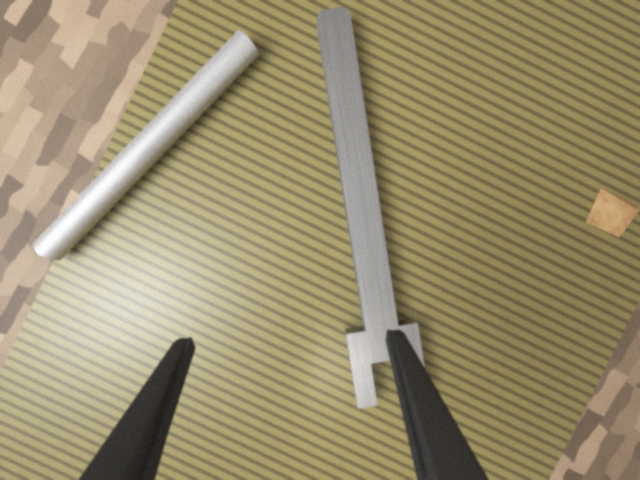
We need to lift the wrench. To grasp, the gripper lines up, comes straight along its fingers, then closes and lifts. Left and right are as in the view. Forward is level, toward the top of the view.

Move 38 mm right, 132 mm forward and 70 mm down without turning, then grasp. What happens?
The fingers miss it, and close on air.
